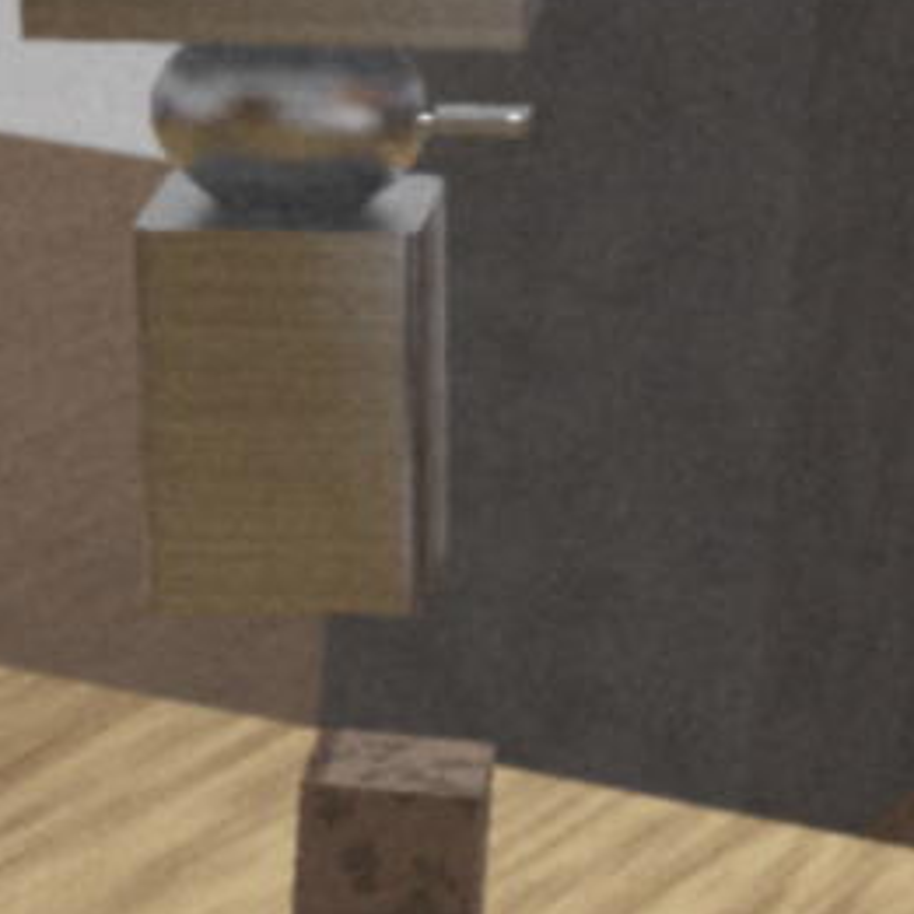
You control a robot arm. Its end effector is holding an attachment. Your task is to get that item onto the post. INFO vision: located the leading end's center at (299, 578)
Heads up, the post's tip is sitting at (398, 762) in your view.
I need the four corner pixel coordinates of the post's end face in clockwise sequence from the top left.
(320, 728), (495, 743), (479, 798), (299, 781)
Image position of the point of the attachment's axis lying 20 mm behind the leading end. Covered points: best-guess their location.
(292, 245)
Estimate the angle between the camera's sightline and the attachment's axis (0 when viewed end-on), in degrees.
74
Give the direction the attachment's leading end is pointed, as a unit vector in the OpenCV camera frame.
[-0.02, 0.95, 0.31]
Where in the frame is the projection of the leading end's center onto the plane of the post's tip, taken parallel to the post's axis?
(291, 718)
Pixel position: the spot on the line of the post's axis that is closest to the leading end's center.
(408, 620)
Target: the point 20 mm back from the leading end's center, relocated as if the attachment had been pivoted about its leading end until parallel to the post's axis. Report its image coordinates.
(318, 247)
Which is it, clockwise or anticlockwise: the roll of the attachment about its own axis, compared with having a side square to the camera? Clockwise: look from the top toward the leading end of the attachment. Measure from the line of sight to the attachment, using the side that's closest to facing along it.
clockwise
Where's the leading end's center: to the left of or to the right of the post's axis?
left
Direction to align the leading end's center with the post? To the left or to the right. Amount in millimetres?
6.5 mm right
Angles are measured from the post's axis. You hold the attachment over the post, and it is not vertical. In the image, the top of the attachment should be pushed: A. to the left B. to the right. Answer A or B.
B
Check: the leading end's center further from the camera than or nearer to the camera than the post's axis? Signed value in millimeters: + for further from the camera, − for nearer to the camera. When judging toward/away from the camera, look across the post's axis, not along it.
7.2
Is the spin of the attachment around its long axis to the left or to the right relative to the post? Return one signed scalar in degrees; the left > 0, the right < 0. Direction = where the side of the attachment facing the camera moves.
0
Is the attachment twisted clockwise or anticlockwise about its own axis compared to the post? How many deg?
0°
